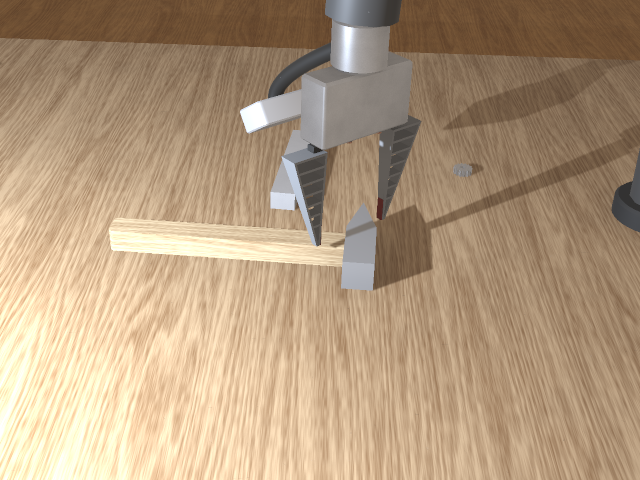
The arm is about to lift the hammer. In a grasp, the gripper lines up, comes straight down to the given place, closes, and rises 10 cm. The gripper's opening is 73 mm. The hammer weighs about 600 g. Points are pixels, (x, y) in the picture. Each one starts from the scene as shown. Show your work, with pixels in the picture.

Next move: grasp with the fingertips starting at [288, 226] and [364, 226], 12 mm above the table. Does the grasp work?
Way in: a finger hits the hammer at [366, 214].
Answer: No.

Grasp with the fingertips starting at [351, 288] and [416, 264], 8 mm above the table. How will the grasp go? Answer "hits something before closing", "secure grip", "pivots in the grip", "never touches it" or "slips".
Way in: clear.
The fingers overlap it by 20 mm from their tips.
They meet a corner or a slope.
That's too steep for friction to hold.
Answer: slips
